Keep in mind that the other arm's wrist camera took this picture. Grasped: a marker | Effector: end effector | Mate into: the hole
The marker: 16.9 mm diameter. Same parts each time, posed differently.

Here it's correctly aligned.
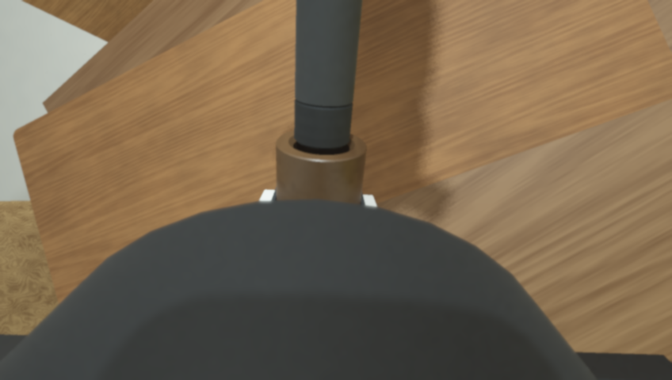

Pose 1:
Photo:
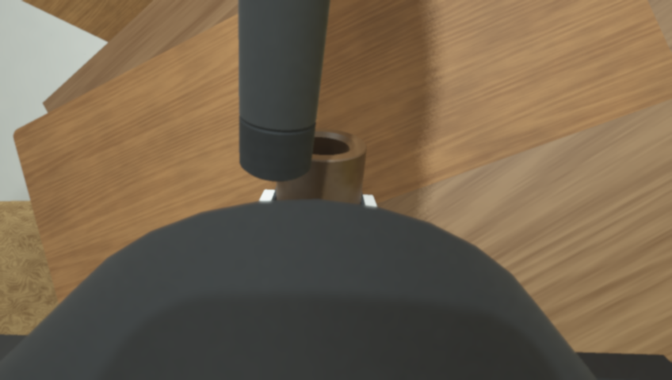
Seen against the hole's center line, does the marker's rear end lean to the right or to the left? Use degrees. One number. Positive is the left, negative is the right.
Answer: -4
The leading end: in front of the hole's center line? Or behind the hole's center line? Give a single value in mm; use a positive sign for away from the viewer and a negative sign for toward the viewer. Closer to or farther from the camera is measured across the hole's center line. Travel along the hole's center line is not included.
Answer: -24
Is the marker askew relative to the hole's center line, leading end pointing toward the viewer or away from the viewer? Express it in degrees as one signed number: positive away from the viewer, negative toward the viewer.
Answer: 5

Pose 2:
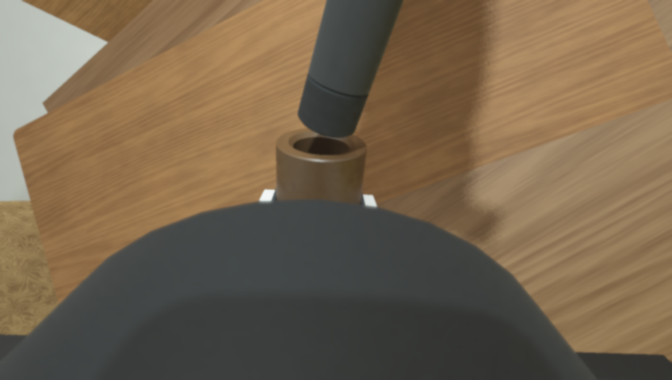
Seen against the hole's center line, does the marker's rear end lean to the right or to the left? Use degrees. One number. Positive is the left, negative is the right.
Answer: -13
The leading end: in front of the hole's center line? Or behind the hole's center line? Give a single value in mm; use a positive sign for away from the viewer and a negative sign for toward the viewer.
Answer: -6
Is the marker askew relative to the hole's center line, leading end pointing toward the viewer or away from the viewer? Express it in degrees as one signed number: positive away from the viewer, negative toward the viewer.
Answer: 8
